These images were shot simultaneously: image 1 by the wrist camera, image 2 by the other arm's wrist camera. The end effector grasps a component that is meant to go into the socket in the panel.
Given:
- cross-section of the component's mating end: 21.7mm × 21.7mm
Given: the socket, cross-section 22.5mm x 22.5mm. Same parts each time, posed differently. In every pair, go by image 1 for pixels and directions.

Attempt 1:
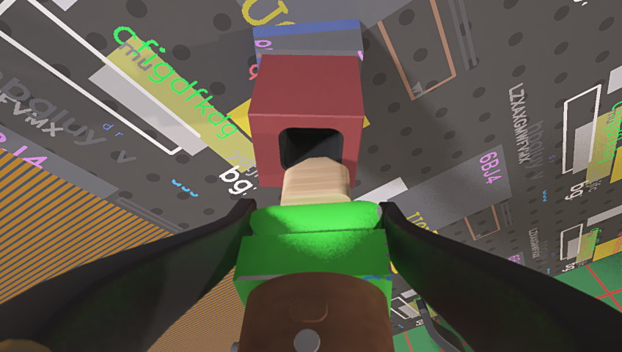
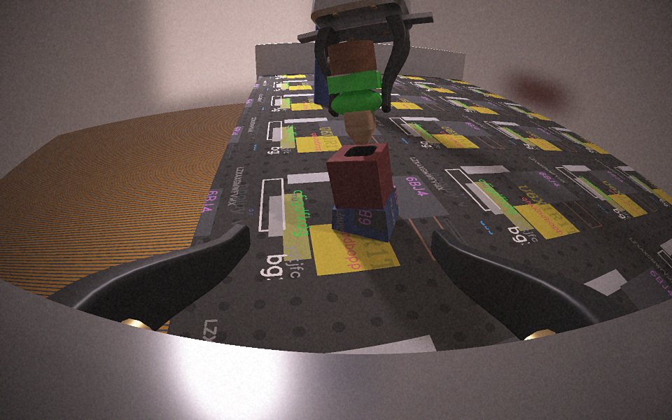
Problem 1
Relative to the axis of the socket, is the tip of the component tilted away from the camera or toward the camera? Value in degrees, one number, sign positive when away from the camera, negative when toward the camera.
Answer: +8.0
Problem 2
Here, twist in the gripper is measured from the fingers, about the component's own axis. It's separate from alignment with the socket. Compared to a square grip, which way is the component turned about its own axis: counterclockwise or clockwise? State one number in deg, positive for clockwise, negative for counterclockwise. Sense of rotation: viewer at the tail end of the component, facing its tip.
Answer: -6.9
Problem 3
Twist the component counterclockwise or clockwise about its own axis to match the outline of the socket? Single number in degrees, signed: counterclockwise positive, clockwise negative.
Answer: -6.9
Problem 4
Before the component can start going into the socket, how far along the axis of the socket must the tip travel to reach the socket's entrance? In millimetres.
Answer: 6 mm

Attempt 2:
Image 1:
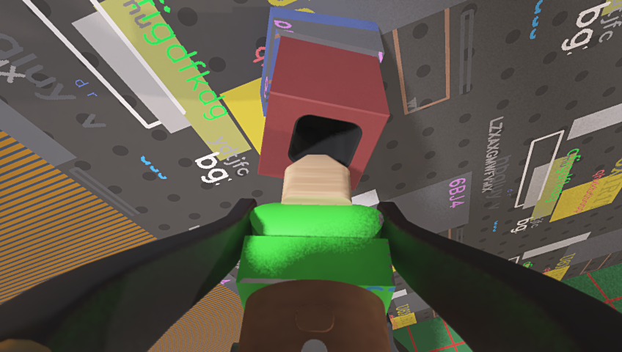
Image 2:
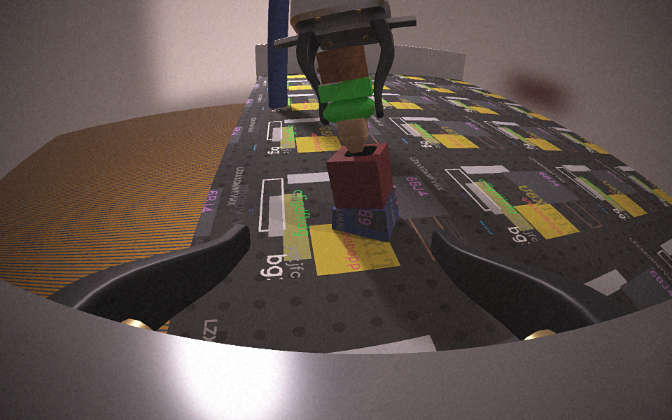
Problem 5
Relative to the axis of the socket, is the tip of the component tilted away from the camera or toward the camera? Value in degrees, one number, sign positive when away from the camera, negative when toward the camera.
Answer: +2.7
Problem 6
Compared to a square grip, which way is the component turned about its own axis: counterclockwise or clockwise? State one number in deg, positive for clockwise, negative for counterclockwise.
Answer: 0.0
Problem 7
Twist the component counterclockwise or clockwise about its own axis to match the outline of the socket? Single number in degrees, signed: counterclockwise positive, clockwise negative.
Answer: -12.0
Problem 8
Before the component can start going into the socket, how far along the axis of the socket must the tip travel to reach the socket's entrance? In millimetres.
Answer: 3 mm

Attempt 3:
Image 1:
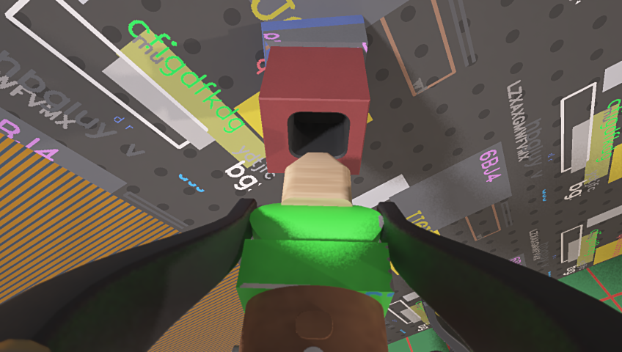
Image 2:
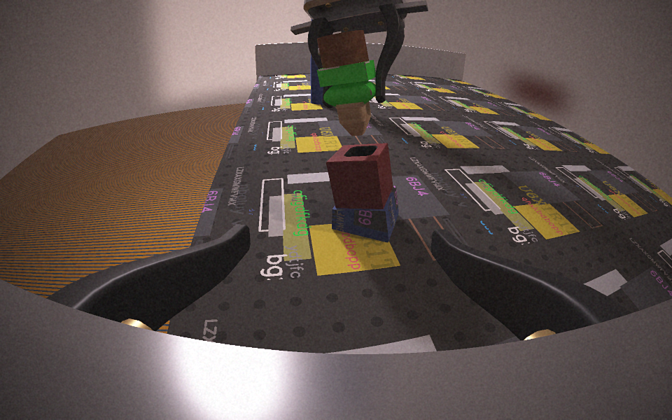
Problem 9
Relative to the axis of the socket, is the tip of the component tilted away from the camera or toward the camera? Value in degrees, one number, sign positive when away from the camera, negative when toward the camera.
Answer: 0.0
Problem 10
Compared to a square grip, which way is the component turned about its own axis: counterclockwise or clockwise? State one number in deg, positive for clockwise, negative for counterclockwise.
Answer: 0.0
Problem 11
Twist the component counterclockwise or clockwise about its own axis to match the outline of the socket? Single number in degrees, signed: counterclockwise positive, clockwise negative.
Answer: 0.0
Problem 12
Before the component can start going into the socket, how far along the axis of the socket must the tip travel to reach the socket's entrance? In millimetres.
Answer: 14 mm

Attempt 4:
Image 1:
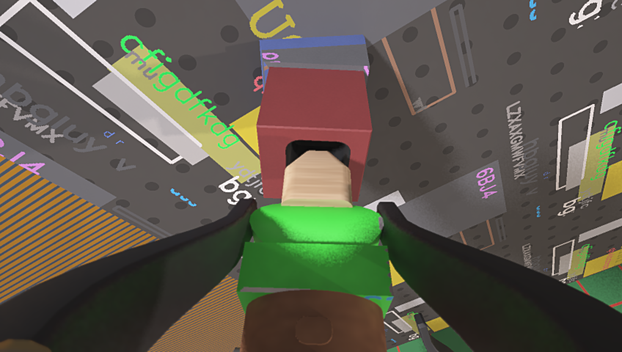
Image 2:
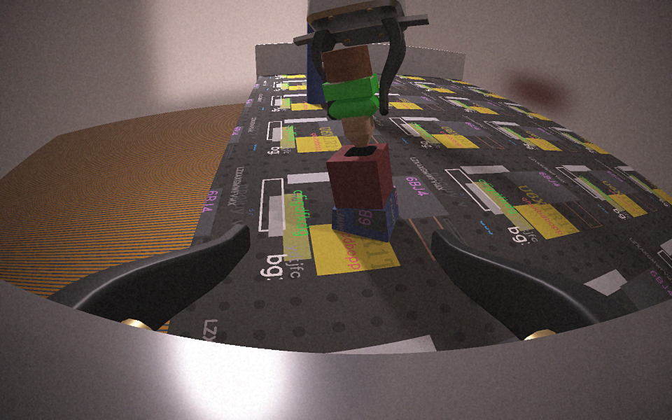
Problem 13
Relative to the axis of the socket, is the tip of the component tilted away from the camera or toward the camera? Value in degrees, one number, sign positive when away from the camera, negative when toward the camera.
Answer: -2.2
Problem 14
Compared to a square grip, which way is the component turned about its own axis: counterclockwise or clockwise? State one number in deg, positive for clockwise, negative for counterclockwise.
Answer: 0.0
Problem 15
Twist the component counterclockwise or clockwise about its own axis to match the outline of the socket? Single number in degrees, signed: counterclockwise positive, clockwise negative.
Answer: -1.7
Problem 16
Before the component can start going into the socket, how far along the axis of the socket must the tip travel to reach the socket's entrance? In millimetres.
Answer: 3 mm
